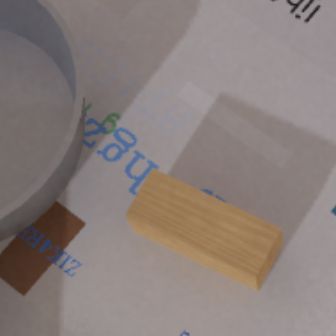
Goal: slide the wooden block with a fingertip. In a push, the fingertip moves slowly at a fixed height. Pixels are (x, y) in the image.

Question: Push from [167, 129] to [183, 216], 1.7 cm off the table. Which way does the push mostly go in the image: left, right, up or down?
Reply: down

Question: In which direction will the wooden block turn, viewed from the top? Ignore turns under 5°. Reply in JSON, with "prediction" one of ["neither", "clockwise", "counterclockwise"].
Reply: {"prediction": "counterclockwise"}
